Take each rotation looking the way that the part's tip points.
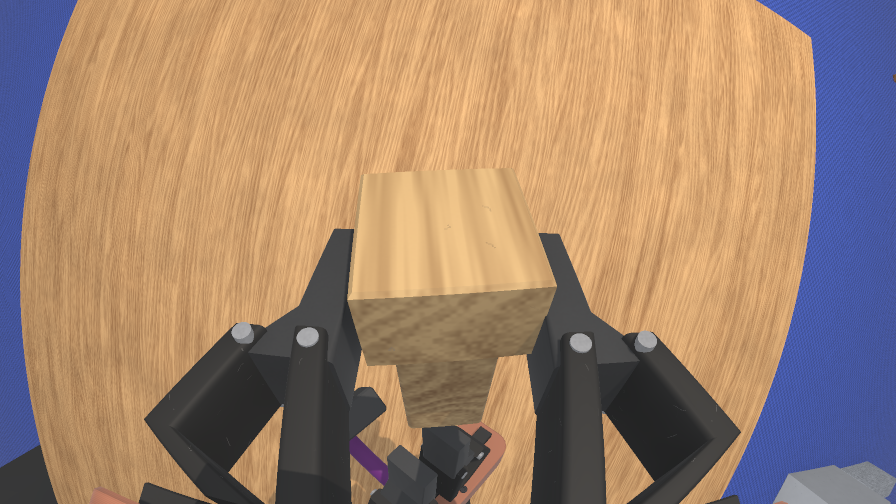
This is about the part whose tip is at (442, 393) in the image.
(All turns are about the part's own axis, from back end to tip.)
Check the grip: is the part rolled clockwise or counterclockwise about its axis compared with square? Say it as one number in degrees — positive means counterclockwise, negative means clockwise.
6

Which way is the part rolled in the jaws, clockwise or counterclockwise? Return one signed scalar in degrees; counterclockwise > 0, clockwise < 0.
6
